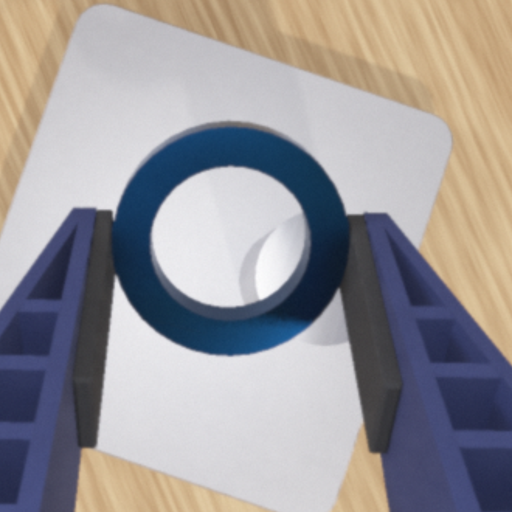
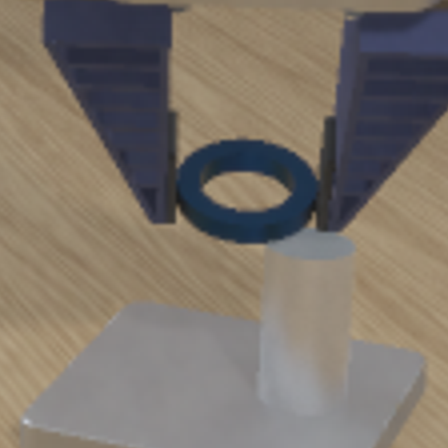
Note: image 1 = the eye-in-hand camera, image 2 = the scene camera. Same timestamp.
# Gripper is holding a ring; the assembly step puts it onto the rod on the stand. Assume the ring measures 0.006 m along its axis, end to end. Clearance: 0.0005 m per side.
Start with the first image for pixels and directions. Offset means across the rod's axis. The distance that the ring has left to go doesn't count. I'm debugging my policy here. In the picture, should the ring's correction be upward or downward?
Downward

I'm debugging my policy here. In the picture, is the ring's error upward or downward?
Upward

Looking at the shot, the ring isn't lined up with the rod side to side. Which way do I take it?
Right

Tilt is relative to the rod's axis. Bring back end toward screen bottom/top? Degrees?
Toward screen top, 19°

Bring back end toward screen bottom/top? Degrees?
Toward screen top, 19°

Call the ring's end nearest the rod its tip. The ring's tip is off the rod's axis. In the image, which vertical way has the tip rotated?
Up
